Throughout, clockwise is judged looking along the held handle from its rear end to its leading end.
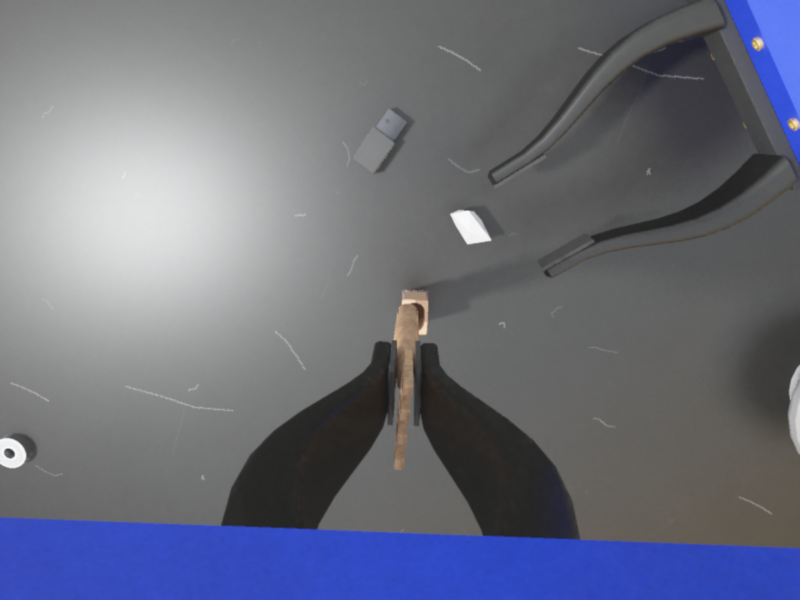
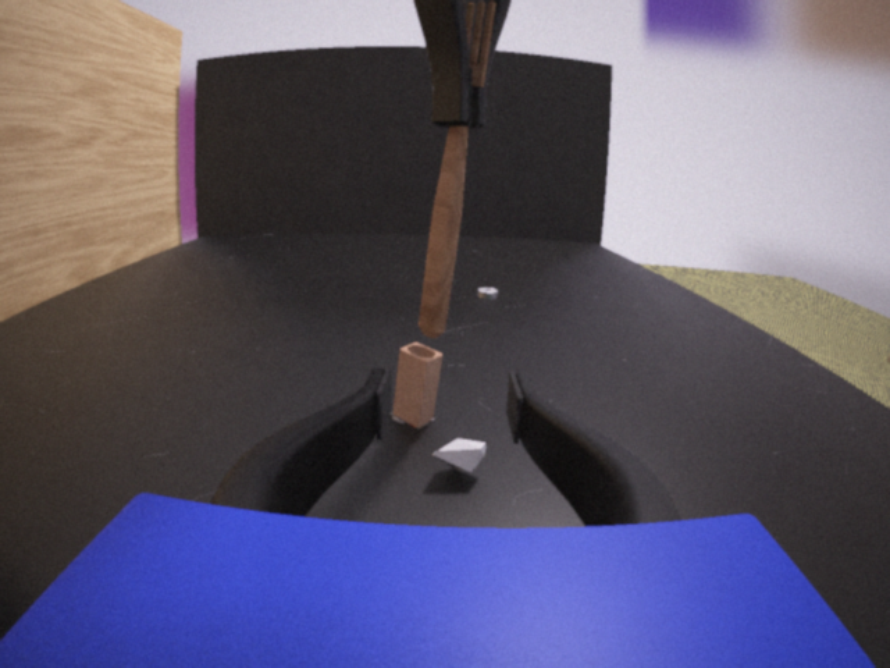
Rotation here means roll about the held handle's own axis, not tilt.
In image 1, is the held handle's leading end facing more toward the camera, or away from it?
away
